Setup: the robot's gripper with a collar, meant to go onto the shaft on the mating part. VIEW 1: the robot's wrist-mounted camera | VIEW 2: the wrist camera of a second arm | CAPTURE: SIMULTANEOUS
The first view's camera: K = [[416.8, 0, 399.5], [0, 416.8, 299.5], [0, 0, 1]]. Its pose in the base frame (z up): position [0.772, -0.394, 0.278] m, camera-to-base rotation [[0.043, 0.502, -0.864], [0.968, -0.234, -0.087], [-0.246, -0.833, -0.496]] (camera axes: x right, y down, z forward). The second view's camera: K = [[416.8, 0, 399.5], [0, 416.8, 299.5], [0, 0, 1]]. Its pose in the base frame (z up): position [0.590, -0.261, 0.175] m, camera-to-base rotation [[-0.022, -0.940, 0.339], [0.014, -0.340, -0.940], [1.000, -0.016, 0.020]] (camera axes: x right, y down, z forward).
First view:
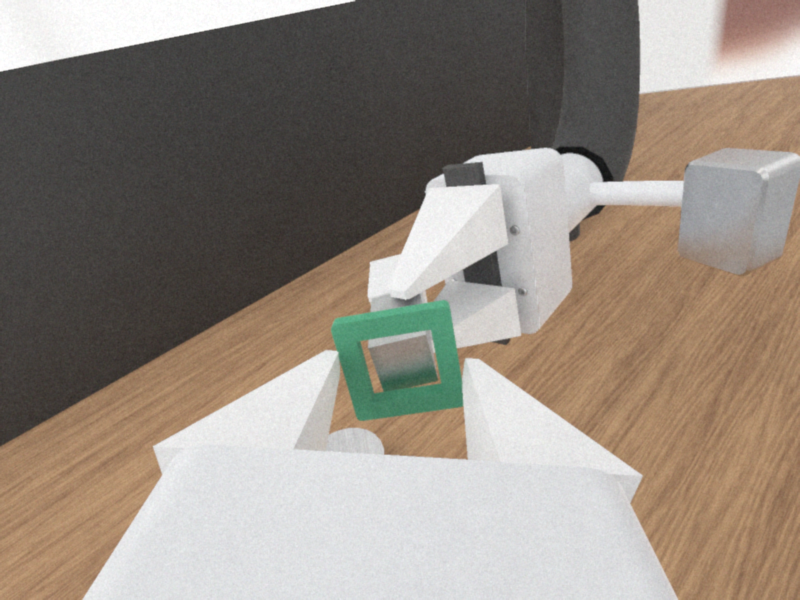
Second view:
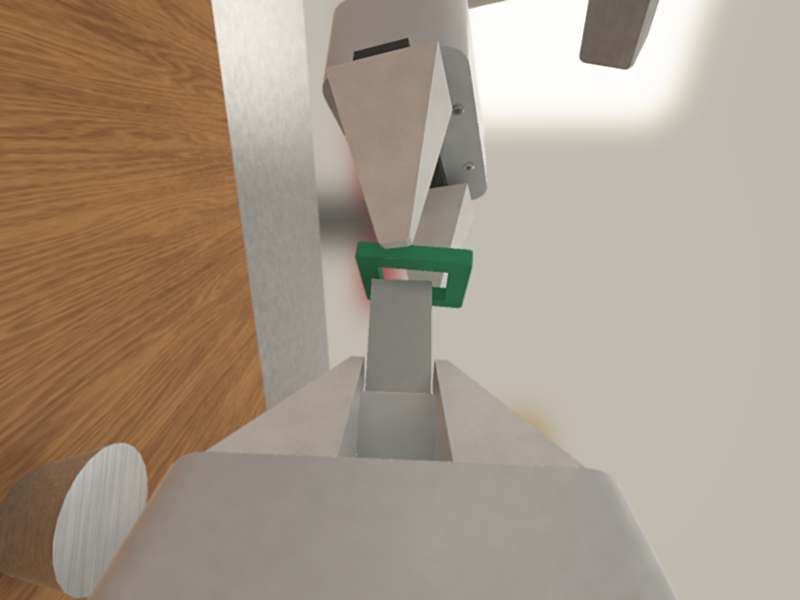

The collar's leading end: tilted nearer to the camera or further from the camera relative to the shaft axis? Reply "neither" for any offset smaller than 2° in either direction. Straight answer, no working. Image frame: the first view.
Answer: further
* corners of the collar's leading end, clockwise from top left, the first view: [332, 318], [448, 298], [464, 396], [359, 411]
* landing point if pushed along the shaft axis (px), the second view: [413, 291]
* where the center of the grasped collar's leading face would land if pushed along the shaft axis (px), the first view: [400, 355]
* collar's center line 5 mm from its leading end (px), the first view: [400, 366]
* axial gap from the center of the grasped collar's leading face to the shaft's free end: 2.5 mm
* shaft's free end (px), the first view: [404, 364]

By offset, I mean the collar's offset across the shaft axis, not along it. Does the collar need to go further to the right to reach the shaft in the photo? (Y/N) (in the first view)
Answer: Y

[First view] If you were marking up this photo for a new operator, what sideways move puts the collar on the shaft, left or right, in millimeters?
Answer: Right, 1.0 mm

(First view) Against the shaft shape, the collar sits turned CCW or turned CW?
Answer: CW

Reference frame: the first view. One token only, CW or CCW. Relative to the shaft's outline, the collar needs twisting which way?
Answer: CCW
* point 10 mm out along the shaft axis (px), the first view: [405, 381]

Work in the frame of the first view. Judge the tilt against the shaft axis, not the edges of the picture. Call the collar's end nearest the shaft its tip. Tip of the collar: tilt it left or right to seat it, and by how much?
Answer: Left by 3°

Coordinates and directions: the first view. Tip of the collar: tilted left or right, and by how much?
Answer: Right by 3°

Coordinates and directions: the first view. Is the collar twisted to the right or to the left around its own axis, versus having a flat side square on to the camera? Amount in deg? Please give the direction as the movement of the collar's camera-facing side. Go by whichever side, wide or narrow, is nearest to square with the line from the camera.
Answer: 14° left
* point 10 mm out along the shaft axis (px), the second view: [402, 267]
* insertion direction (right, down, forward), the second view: [-0.03, 0.94, -0.34]
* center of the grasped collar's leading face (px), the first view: [401, 359]
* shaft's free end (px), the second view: [401, 290]
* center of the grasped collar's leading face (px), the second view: [413, 285]
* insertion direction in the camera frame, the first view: [-0.03, -0.46, 0.89]

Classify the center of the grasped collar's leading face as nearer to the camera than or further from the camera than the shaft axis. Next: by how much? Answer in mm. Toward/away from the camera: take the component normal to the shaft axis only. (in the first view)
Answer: 4.6 mm nearer
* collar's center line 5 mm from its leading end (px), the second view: [414, 273]

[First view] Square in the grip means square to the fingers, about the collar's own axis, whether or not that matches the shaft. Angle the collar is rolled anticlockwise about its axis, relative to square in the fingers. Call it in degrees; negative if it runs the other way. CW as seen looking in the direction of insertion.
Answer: 14
